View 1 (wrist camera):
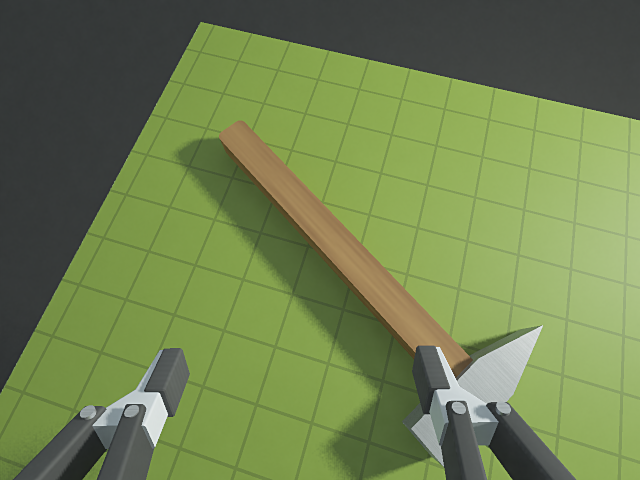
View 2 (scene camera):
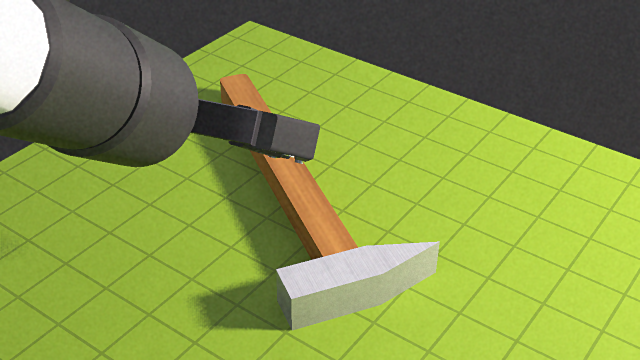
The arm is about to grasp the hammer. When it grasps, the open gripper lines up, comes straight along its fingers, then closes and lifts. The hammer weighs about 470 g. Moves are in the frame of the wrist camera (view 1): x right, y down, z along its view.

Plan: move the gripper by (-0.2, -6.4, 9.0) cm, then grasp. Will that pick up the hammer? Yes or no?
No

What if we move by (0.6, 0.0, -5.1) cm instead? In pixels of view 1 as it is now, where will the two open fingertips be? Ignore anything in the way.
(140, 422) and (483, 419)

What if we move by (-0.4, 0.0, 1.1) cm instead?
(186, 353) and (398, 350)
